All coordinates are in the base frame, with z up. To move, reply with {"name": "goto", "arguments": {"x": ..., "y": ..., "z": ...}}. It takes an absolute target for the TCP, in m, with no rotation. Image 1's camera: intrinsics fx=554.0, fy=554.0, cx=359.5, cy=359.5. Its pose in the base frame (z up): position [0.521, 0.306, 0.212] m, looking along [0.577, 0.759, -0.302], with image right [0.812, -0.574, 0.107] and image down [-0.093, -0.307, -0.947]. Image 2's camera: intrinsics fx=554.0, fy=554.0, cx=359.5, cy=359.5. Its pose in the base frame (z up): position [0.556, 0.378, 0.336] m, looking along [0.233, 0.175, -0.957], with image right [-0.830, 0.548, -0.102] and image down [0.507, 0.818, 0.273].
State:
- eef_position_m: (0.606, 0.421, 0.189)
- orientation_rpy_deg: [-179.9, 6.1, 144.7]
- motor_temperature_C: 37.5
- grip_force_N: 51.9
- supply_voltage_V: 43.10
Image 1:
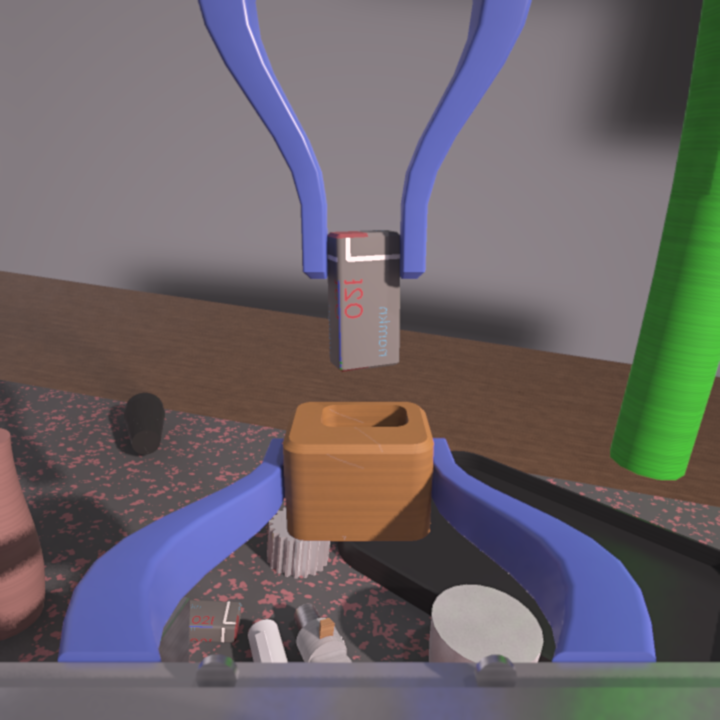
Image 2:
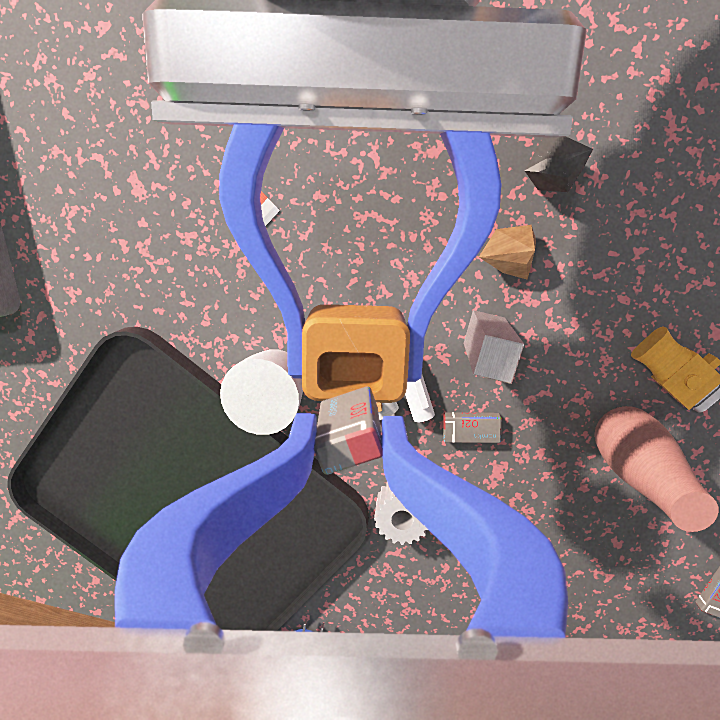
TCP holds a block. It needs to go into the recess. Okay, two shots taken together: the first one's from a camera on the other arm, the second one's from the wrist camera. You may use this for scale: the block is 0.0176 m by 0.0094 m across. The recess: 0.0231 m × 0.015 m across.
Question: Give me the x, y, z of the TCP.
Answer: (0.606, 0.421, 0.189)
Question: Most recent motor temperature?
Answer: 37.5 C
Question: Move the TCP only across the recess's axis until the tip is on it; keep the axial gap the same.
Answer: {"name": "goto", "arguments": {"x": 0.602, "y": 0.415, "z": 0.189}}
